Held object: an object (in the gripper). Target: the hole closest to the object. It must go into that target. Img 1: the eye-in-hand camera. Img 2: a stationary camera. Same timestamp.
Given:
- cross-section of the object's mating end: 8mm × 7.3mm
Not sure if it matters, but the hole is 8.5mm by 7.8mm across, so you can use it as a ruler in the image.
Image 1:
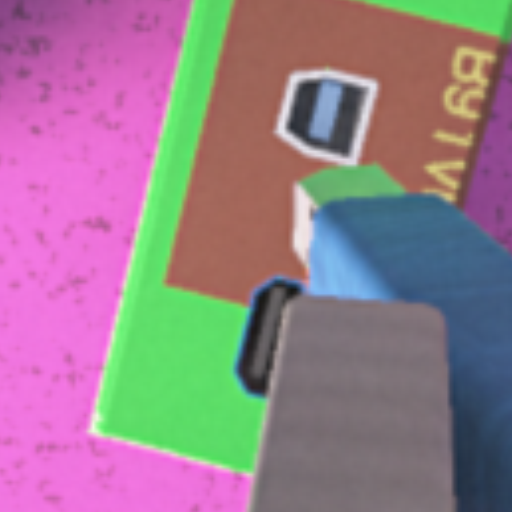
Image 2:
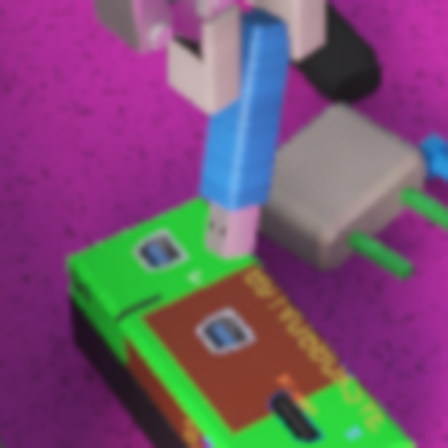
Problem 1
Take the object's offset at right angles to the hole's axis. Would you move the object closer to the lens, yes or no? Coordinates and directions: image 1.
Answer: No

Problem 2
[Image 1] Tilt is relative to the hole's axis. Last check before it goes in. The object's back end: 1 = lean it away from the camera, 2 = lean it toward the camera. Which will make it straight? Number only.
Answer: 1

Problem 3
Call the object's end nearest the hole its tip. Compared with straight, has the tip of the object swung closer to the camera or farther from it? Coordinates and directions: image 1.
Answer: farther

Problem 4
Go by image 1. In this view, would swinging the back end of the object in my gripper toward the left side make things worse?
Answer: No

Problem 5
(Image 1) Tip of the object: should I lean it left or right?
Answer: Right.

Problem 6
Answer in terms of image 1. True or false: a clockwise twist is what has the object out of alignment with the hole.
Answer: False

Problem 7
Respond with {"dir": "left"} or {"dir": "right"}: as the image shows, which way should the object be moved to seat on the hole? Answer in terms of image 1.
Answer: {"dir": "left"}

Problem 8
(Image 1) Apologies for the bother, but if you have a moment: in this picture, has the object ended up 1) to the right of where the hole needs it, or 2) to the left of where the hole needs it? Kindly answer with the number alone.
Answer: 1

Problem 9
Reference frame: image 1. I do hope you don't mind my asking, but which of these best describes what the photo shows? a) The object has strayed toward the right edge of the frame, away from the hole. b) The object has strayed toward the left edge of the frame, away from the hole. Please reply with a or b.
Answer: a
